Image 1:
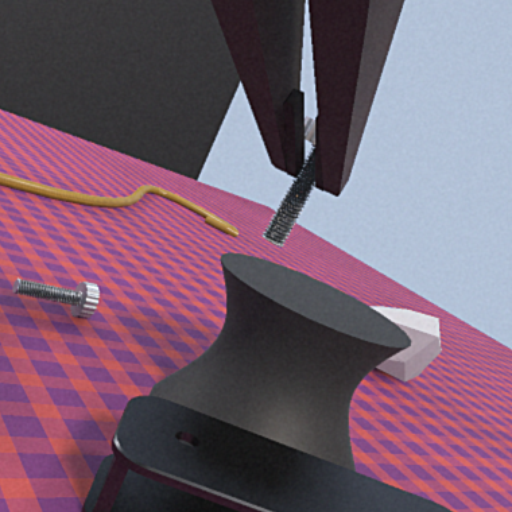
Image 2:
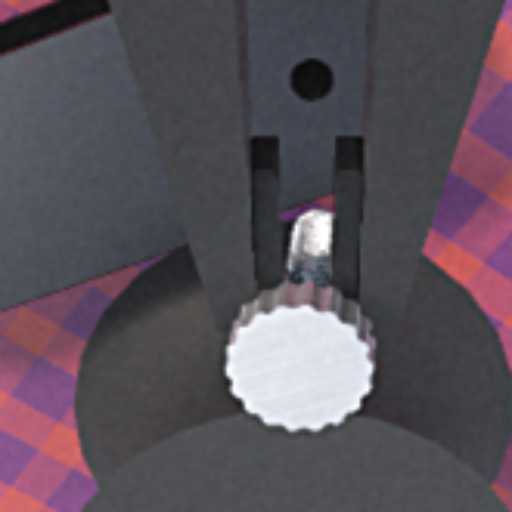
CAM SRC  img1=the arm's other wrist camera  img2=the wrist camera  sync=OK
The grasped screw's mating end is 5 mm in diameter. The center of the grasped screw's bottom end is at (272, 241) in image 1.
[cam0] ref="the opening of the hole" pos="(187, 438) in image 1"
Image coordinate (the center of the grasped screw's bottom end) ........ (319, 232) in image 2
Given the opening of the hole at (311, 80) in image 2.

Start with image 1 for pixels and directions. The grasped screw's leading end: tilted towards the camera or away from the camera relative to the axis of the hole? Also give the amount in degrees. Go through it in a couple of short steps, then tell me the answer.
If it were straight, the grasped screw would be seen about 82° from end-on
It's seen about 81° from end-on
Its tail end leans 82 - 81 = 1° towards the camera, so its leading end points away from the camera
=> 1° away
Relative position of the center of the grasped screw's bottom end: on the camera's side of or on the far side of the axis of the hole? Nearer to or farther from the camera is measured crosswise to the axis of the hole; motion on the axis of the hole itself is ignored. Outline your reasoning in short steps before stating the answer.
Image 1: leading end at (272, 241), hole at (187, 438)
Image 2: leading end at (319, 232), hole at (311, 80)
Let g be the gap along the axis, d the offset away from image 1's camera, and s the offset to the right in image 1
s ≈ -0.7 mm
In image 1 it looks 40.1 mm out along the axis: 0.91 g + 0.42 d = 40.1
In image 2 it looks 14.3 mm out along the axis: 0.35 g + 0.91 d + 0.21 s = 14.3
Solving: g = 44.7 mm, d = -1.3 mm
=> camera's side
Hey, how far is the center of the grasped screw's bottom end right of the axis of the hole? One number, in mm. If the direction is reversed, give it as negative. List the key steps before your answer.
Leading end at (272, 241), hole at (187, 438)
Gap along the axis ≈ 45.0 mm
Pushed straight in, it lands at (183, 440)
Its miss has a component of 3.2 px left
Scale that way ≈ 4.86 px/mm
Offset = 3.2 / 4.86 = 0.7 mm
=> -0.7
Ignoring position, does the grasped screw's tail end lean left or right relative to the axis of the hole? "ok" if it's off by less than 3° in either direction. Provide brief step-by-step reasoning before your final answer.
Leading end at (272, 241)
10 mm back along its center line: (296, 197)
If it were straight, that would be at (292, 195)
The difference has a component of 4.0 px right
At about 5.01 px/mm, that's 4.0 / 5.01 = 0.8 mm
Its tail end leans asin(0.8 / 10) = 5° that way, so its leading end points left
=> right
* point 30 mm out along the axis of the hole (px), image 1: (245, 308)
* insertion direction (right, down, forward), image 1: [-0.41, 0.91, 0.06]
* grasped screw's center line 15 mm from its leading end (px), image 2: (308, 308)
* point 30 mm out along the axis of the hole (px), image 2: (315, 183)
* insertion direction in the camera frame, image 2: [-0.01, -0.53, 0.85]
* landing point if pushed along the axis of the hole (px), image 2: (313, 66)
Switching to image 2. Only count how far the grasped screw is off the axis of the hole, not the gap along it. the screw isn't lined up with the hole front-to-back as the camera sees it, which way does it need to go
back, away from the camera
